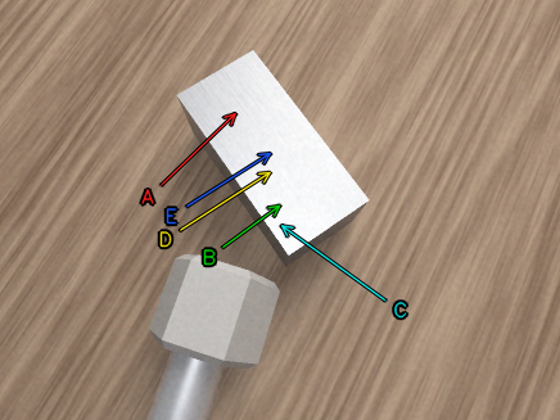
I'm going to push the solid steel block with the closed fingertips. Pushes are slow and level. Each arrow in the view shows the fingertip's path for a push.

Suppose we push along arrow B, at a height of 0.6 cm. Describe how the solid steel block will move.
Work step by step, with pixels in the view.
The push goes from (222, 247) to (279, 206).
In the view, it goes mostly right.
The center of mass is at (270, 162). Projected to the push's height, it's at (270, 172).
The push's line passes below the center of mass.
Pushing right, below the center of mass, turns it counterclockwise.
Answer: It slides, and turns counterclockwise by about 20° (seen from above).
